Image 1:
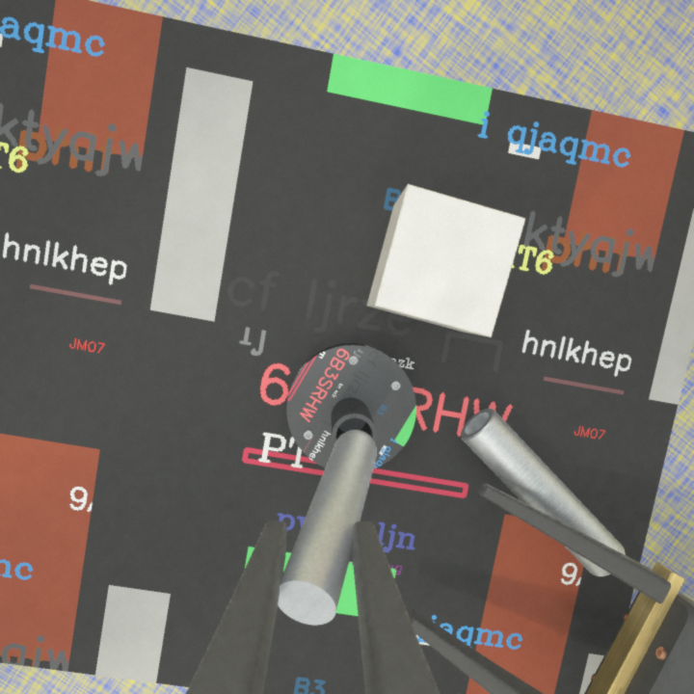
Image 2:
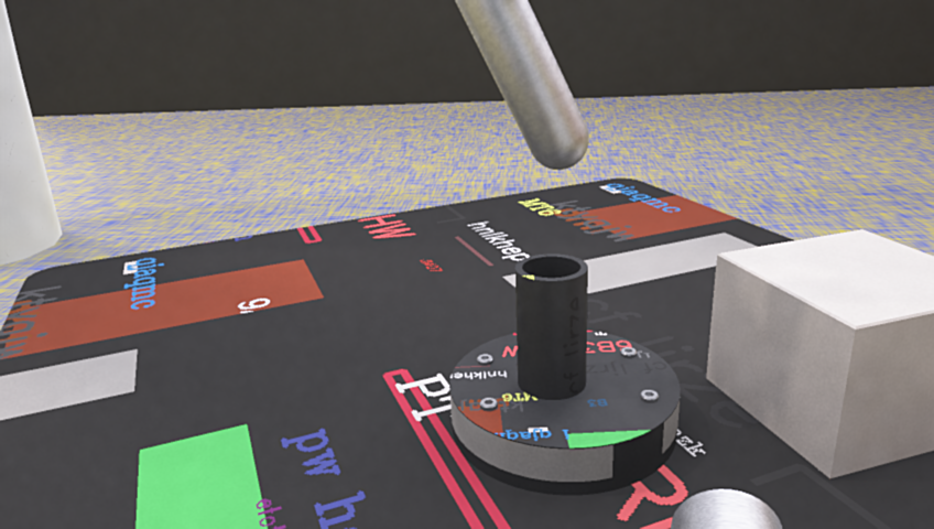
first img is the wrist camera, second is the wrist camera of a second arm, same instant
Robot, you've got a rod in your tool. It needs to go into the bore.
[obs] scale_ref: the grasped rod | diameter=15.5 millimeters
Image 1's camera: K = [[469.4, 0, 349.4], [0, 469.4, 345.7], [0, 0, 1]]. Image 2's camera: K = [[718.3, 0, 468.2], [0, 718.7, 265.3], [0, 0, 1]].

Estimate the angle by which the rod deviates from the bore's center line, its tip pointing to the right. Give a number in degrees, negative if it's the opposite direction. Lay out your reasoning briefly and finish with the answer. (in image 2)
Tip at (571, 165)
30 mm back along its center line: (519, 59)
If it were straight, that would be at (572, 45)
The difference has a component of 52.4 px to the left
At about 4.09 px/mm, that's 52.4 / 4.09 = 12.8 mm
Its rear end leans asin(12.8 / 30) = 25° that way, so its tip points to the right
Final answer: 25

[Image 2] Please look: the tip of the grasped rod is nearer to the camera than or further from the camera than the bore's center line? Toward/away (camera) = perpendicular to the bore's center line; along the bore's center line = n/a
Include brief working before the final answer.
Image 2: tip at (571, 165), bore at (551, 266)
Image 1: tip at (359, 439), bore at (354, 436)
Let g be the gap along the axis, d the offset away from image 2's camera, and s the offset to the right in image 2
s ≈ 5.2 mm
In image 2 it looks 26.3 mm out along the axis: 0.93 g + 0.37 d - 0.01 s = 26.3
In image 1 it looks 1.5 mm out along the axis: 0.28 g - 0.74 d - 0.61 s = 1.5
Solving: g = 26.8 mm, d = 3.8 mm
Final answer: Further
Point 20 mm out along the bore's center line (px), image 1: (357, 450)
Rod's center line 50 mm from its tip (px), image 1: (324, 546)
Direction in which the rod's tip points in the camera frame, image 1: [0.21, -0.42, 0.88]
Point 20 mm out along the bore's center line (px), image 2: (551, 195)
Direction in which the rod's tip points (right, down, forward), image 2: [0.47, 0.84, 0.29]
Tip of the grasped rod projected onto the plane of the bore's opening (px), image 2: (570, 261)
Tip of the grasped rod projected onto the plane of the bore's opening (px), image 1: (355, 421)

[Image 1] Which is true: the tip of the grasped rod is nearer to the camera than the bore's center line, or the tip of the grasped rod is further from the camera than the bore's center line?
Nearer

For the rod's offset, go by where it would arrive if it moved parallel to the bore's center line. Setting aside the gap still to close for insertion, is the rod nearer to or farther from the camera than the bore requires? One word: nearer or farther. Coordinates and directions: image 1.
nearer
